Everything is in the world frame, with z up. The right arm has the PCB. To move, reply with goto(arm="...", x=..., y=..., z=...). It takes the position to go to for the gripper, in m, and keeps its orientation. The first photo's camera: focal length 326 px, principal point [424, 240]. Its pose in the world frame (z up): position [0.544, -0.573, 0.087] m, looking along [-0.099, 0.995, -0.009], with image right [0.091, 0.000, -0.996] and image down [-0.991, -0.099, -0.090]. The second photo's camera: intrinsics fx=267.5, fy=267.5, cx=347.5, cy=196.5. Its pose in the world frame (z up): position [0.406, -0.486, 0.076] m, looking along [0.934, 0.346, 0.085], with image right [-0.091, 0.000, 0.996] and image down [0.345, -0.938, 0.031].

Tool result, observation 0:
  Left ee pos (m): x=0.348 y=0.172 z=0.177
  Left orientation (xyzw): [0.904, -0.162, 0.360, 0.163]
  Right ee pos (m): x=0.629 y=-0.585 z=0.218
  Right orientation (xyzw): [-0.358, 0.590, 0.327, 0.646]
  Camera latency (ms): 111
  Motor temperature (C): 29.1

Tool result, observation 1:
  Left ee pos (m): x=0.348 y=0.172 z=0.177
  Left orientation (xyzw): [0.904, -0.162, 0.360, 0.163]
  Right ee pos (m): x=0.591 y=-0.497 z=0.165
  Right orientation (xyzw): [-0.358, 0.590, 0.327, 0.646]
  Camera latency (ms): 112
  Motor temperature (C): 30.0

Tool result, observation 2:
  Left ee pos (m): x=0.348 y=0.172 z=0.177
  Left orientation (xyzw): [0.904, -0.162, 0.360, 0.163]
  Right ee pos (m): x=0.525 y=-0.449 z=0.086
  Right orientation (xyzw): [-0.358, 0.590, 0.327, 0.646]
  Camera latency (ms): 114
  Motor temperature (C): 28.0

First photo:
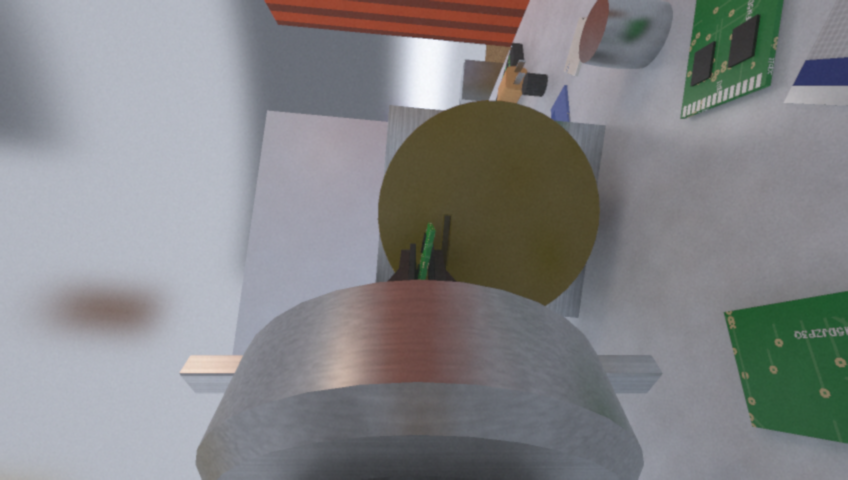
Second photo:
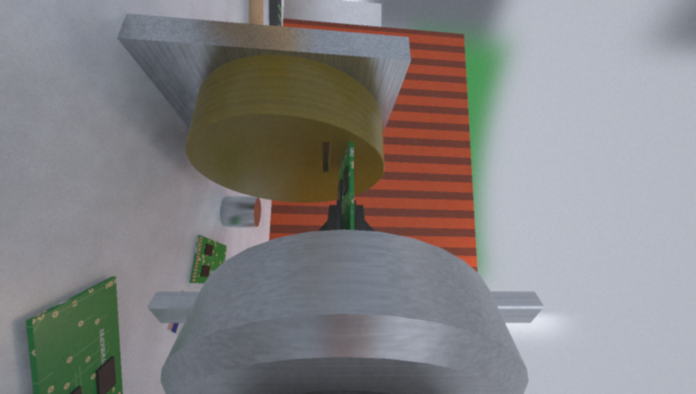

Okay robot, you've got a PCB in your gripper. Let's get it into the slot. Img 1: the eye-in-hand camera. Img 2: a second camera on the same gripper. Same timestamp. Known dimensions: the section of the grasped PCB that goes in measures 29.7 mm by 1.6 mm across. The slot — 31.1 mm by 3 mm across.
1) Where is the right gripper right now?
x=0.525 y=-0.449 z=0.086
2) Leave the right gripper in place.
goto(arm="right", x=0.525, y=-0.449, z=0.086)
